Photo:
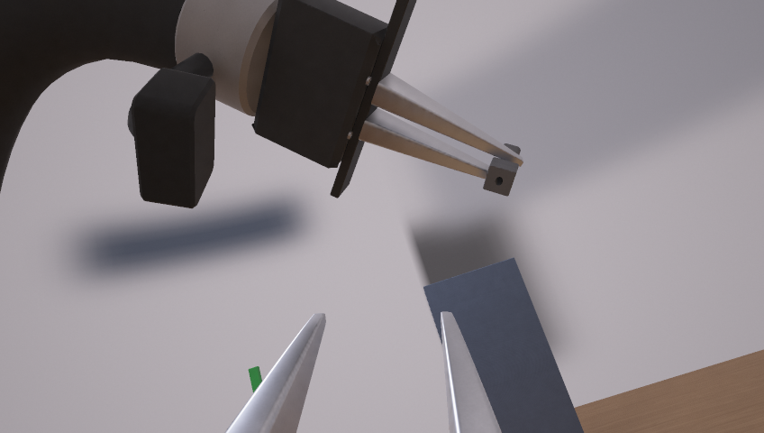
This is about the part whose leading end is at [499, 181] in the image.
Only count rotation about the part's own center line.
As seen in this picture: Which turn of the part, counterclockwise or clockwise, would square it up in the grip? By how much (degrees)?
Clockwise, 12°
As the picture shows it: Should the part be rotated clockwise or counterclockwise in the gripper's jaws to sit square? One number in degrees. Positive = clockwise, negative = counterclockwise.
12
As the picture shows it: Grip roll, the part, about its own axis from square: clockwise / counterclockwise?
Counterclockwise
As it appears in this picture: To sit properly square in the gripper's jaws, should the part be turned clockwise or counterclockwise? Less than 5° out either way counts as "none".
Clockwise
